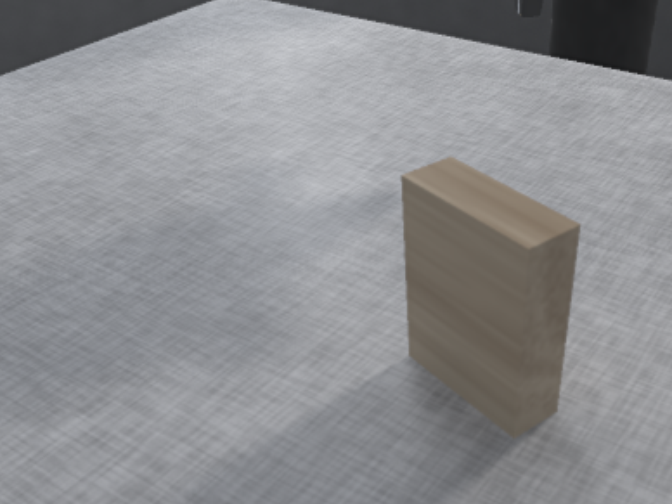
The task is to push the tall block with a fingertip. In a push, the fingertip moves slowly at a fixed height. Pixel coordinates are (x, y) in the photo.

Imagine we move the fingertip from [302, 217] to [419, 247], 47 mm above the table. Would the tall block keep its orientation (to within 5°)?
Yes.
